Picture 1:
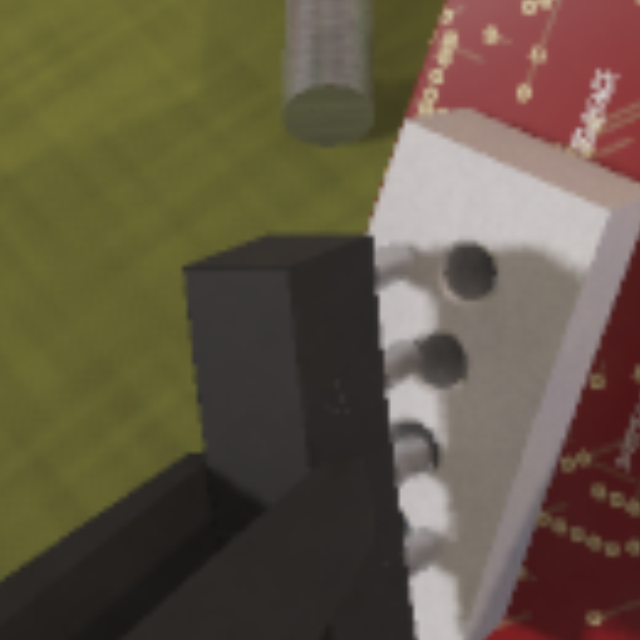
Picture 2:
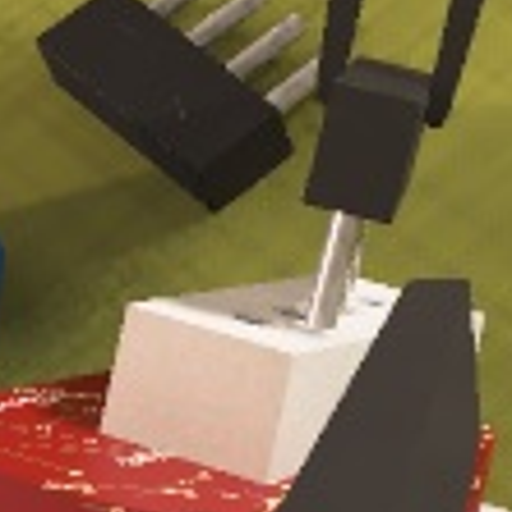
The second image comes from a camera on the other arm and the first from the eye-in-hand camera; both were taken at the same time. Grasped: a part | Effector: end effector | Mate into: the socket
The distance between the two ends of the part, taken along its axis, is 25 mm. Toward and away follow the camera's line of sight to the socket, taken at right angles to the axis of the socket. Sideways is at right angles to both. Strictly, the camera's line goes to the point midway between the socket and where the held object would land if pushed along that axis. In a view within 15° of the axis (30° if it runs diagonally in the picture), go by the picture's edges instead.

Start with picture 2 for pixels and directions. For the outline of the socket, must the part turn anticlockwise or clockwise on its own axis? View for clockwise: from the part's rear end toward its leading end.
Clockwise

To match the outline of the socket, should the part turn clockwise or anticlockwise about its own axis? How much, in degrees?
24° clockwise

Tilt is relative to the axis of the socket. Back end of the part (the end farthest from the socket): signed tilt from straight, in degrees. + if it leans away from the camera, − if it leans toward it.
2°

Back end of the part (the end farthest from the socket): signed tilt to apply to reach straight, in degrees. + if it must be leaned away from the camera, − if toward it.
-2°

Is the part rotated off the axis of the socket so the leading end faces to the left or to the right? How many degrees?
2° left

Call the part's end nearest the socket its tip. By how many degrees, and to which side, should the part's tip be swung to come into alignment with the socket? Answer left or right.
2 degrees, right
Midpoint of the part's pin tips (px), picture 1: (409, 406)
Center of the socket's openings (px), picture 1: (424, 405)
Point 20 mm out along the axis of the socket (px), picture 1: (319, 471)
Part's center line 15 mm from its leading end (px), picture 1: (327, 459)
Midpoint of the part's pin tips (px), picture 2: (328, 307)
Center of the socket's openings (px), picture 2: (316, 309)
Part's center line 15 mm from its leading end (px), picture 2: (364, 170)
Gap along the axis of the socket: 0.6 mm
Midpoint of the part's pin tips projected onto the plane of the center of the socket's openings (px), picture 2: (327, 312)
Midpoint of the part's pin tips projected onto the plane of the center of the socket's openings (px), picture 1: (411, 404)
